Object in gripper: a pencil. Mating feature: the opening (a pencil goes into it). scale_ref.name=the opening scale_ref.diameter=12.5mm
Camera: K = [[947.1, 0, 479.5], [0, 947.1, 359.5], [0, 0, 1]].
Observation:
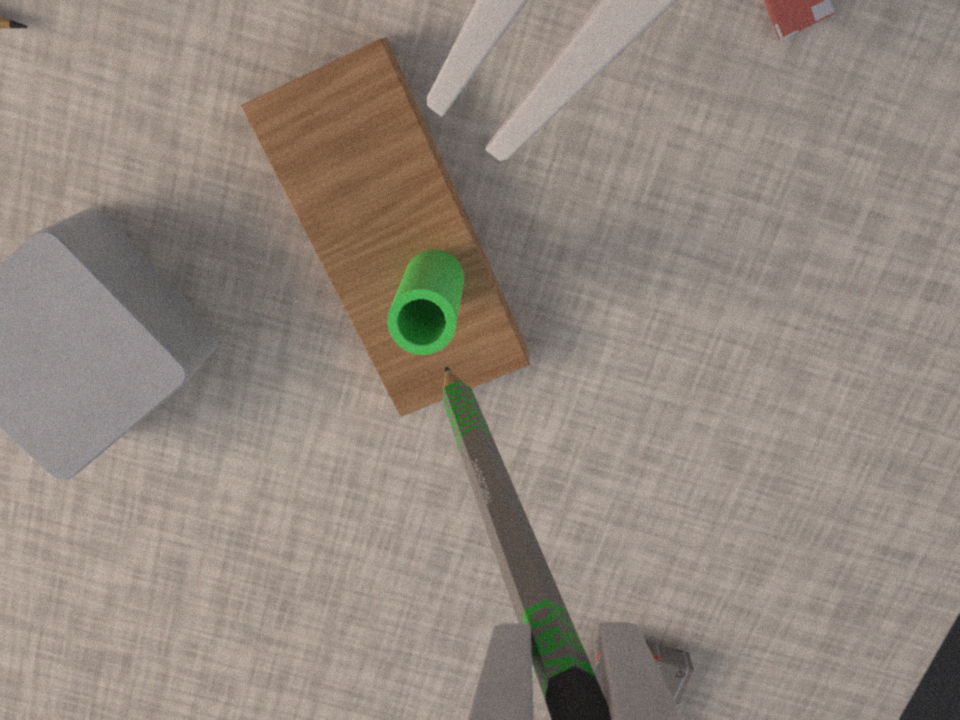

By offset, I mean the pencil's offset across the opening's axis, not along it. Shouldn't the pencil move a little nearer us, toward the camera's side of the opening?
Yes
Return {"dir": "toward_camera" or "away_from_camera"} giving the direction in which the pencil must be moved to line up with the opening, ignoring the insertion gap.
{"dir": "toward_camera"}
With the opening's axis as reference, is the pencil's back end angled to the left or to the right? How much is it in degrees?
right, 11°
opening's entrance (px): (421, 322)
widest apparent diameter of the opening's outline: 48 px
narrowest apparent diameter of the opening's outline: 45 px
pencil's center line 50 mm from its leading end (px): (478, 451)
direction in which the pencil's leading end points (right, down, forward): [-0.17, -0.35, 0.92]
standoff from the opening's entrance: 1.7 mm
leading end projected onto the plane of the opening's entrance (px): (446, 365)
